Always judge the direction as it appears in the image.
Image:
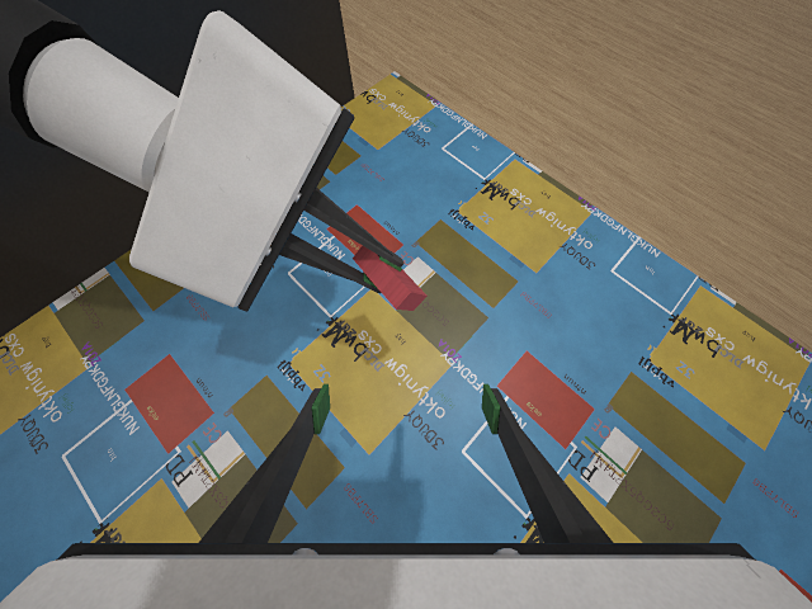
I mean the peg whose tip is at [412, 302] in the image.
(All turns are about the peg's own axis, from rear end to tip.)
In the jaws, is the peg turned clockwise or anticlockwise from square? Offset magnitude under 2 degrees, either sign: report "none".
clockwise
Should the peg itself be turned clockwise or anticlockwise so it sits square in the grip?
anticlockwise
